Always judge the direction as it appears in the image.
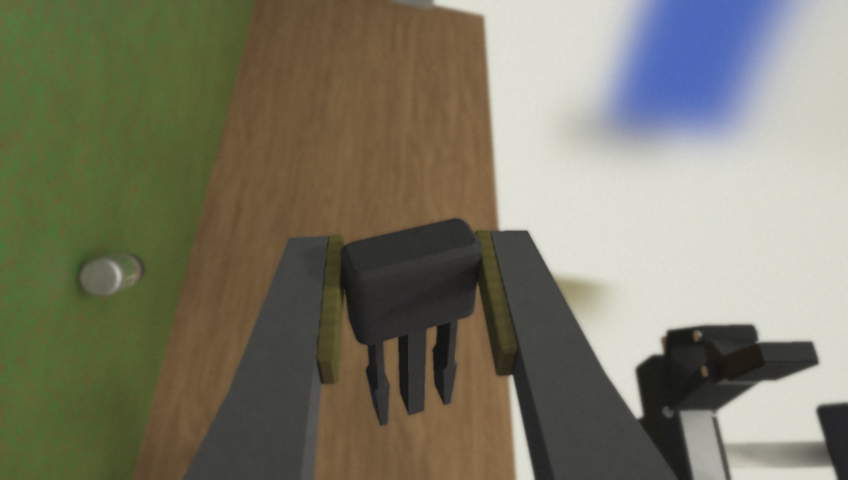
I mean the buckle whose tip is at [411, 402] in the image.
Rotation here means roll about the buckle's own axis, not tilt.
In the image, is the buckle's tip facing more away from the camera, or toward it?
away
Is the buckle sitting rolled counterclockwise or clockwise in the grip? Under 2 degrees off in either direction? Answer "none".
counterclockwise
